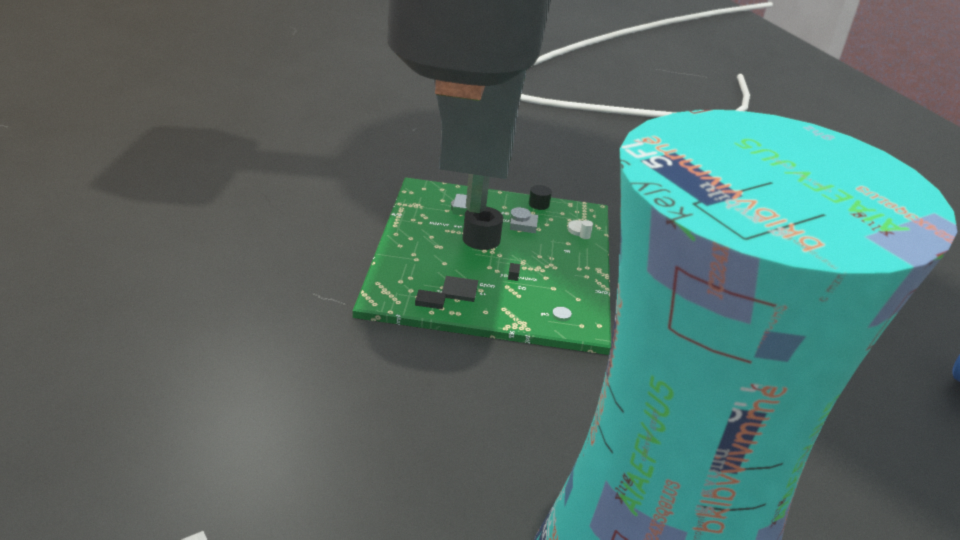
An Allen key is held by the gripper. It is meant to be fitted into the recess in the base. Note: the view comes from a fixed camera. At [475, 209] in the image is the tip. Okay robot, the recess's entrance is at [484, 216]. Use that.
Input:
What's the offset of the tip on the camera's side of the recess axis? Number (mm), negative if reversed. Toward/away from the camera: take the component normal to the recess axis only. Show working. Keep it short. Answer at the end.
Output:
Tip at [475, 209], recess at [484, 216]
Gap along the axis ≈ 2.2 mm
Pushed straight in, it lands at [475, 214]
Its miss has a component of 0.3 px away from the camera
Scale that way ≈ 1.57 px/mm
Offset = 0.3 / 1.57 = 0.2 mm
So: -0.2
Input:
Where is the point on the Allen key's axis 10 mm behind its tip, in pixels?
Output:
[478, 182]
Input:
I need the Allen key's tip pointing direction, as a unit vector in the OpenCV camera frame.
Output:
[-0.09, 0.82, 0.57]
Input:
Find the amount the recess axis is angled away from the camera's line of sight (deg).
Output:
59
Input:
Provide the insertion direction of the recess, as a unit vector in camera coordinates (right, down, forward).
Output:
[-0.09, 0.82, 0.57]
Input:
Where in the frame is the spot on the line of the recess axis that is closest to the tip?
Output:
[484, 210]
